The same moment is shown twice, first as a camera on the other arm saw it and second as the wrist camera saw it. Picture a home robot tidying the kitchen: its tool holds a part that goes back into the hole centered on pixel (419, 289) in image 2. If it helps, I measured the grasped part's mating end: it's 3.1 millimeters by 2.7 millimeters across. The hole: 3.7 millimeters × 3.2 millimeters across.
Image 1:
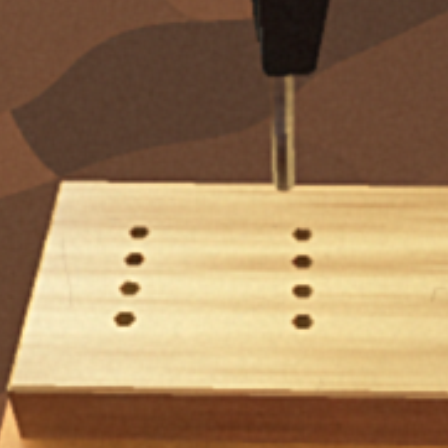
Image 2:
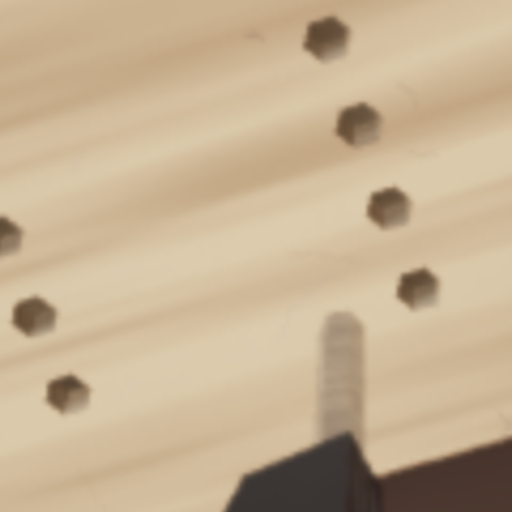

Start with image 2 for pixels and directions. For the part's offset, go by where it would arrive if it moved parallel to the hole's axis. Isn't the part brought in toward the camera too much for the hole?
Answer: Yes
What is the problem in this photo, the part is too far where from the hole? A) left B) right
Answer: A
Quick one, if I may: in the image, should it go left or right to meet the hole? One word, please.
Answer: right
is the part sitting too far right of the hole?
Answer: no
